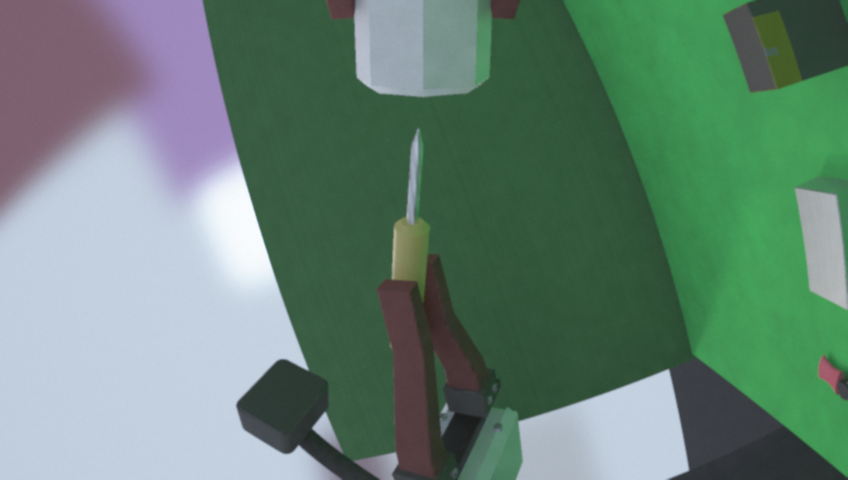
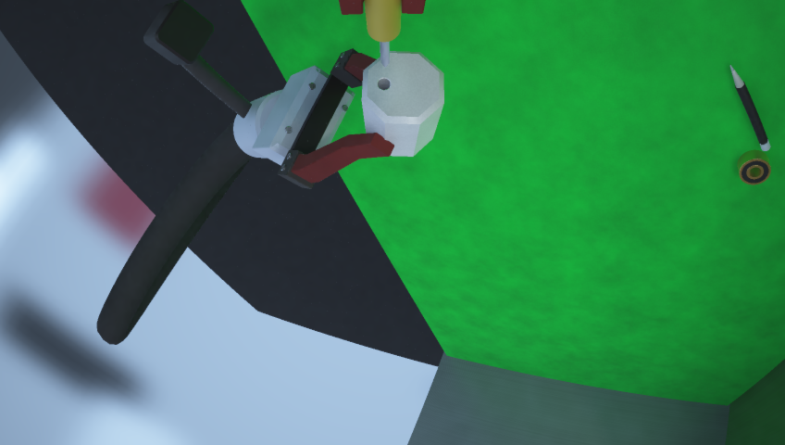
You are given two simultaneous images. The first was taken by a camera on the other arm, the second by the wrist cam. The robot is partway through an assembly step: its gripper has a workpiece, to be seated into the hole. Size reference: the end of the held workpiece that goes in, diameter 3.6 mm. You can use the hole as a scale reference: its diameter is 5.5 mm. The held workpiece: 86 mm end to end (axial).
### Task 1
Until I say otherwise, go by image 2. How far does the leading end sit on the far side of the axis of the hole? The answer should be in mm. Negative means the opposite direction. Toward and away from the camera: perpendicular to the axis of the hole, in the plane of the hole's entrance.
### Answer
2
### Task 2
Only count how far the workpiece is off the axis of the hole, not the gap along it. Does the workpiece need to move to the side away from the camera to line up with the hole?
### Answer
No
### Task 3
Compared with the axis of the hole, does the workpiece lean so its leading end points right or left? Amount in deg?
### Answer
1 degree right
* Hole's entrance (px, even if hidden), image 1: (410, 89)
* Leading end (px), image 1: (418, 128)
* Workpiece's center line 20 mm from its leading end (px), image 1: (414, 191)
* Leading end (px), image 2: (385, 66)
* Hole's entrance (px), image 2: (384, 83)
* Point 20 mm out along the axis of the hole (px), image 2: (383, 61)
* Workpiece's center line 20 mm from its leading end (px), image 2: (384, 44)
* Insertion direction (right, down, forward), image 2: [-0.01, 0.13, 0.99]
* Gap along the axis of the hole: 11 mm
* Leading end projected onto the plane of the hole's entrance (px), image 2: (385, 79)
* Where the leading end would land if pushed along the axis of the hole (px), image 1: (418, 89)
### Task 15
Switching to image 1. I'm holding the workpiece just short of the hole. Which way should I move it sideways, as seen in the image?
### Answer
Left.
